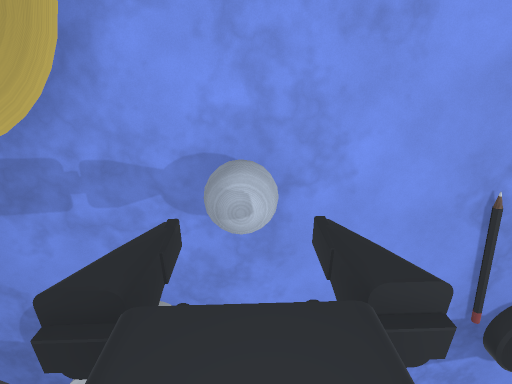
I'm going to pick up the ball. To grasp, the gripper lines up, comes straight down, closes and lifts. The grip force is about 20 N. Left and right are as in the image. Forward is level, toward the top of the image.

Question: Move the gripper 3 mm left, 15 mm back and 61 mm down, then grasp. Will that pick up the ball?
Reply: Yes

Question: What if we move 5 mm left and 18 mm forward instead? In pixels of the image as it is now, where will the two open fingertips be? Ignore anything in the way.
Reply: (167, 199) and (306, 197)

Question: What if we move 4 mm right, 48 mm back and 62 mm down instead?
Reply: (209, 243) and (295, 242)

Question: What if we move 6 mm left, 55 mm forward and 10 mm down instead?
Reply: (160, 116) and (305, 115)

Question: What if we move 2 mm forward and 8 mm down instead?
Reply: (183, 220) and (309, 218)

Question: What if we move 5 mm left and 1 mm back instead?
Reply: (170, 234) and (302, 231)

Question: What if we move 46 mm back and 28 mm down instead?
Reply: (197, 271) and (297, 268)

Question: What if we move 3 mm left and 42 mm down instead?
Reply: (190, 198) and (294, 196)

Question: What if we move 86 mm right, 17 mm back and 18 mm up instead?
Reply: (361, 280) and (498, 277)
